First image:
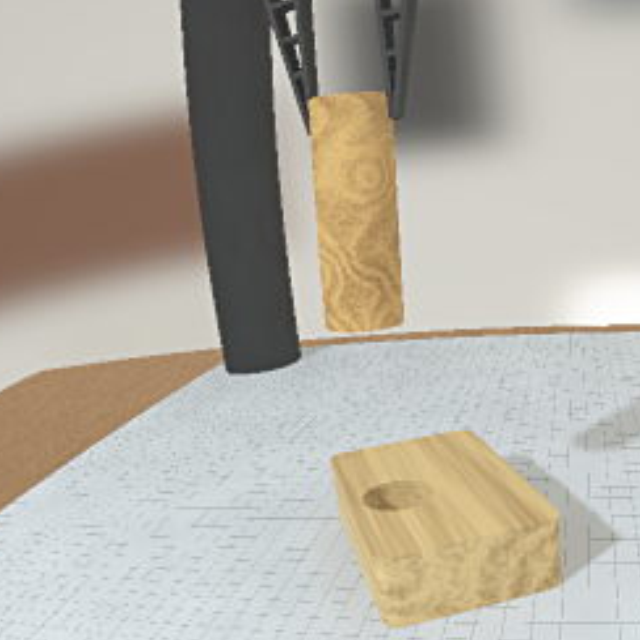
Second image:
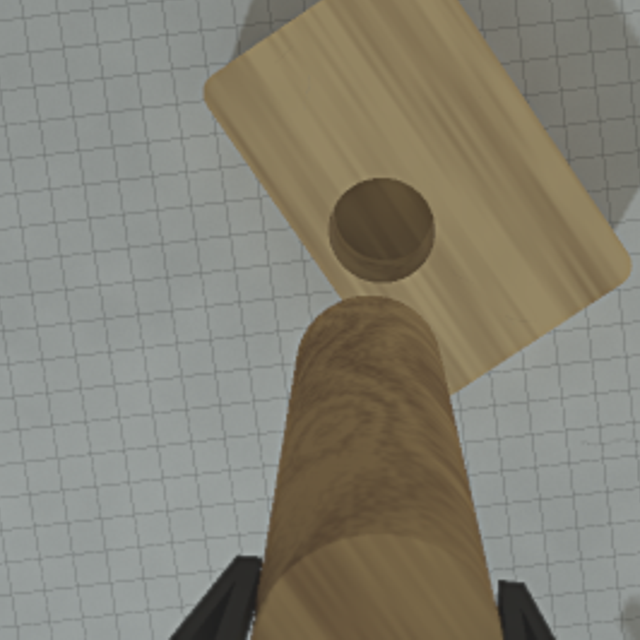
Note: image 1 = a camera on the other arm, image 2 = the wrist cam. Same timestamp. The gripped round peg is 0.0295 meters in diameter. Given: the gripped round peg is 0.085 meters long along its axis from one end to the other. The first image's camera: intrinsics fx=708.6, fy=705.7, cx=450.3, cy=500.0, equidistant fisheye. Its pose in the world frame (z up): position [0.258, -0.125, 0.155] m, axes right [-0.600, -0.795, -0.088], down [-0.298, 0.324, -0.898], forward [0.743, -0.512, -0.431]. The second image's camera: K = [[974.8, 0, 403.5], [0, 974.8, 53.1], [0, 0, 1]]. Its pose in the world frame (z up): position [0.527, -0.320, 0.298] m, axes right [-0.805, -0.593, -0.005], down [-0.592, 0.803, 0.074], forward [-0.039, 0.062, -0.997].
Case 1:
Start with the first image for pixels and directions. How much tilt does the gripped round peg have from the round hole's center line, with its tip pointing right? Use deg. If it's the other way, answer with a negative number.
-3

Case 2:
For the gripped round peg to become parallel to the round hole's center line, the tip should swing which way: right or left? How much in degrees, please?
right, 3 deg

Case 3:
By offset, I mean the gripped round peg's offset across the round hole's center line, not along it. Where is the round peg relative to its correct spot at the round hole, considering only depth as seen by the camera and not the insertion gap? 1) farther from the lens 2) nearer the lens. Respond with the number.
2

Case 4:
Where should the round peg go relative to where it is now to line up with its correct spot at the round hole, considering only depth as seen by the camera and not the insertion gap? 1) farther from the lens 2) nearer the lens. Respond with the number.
1

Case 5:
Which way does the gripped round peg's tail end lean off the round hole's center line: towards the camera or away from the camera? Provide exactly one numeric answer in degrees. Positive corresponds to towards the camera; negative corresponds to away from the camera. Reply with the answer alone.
1
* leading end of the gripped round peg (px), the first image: (364, 323)
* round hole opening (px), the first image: (397, 495)
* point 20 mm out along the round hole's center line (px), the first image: (391, 451)
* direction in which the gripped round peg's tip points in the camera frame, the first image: [0.04, 0.89, 0.45]
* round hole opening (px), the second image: (381, 230)
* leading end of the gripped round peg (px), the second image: (368, 366)
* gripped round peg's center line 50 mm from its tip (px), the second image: (372, 497)
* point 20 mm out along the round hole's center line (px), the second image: (379, 250)
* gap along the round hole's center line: 75.3 mm
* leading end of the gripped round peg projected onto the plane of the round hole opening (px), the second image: (379, 260)
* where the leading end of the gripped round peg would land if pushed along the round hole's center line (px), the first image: (388, 504)
